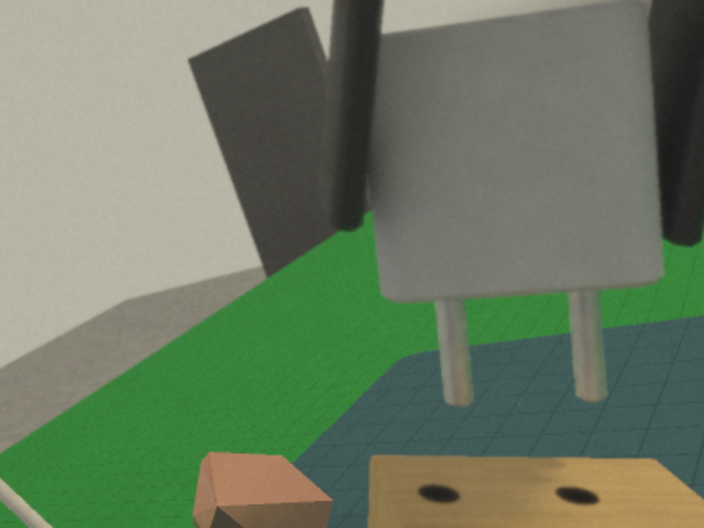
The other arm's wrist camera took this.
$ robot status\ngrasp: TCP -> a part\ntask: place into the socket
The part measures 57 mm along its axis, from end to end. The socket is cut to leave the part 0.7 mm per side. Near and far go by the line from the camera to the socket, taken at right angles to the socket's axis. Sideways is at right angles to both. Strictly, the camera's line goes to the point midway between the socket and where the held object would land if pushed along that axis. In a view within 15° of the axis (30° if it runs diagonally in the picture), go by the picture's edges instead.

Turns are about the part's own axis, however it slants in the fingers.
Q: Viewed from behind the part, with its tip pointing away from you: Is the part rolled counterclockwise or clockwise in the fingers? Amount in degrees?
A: 12° clockwise
